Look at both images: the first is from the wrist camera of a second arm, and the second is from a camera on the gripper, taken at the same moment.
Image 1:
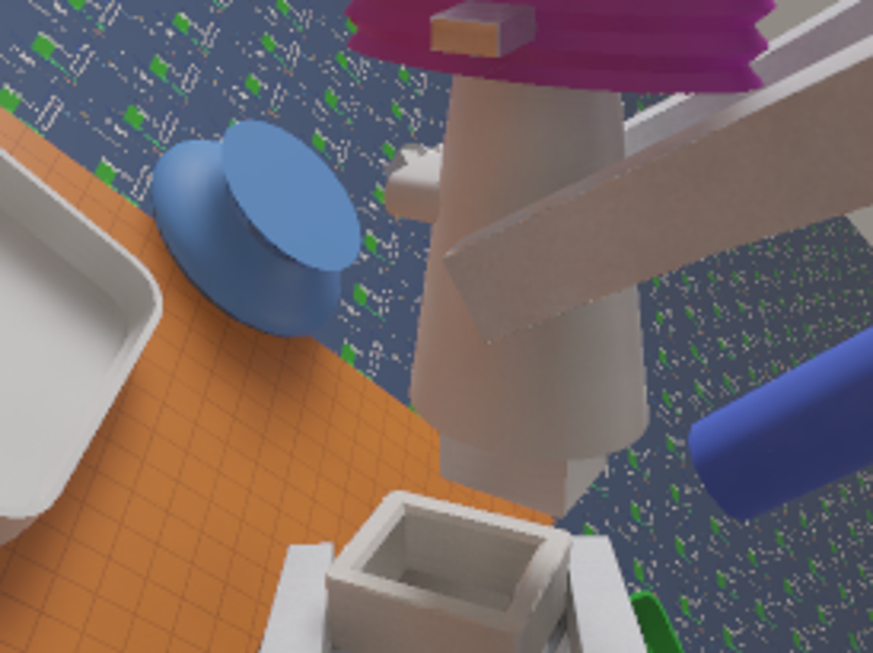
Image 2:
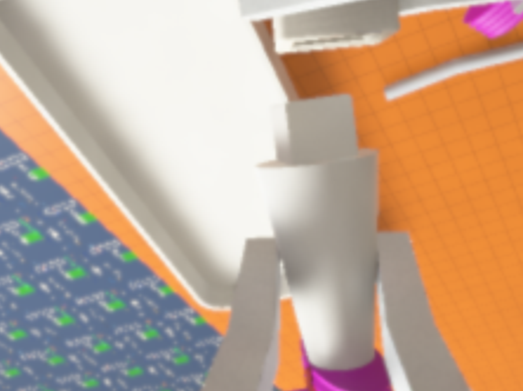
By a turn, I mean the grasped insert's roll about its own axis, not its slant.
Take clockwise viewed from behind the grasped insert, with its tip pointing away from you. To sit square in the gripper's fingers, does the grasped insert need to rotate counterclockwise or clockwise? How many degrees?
counterclockwise, 13°

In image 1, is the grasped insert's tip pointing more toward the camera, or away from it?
away

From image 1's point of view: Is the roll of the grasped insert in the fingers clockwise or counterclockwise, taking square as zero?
clockwise

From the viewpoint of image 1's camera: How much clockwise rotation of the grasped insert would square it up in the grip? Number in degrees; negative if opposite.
-13
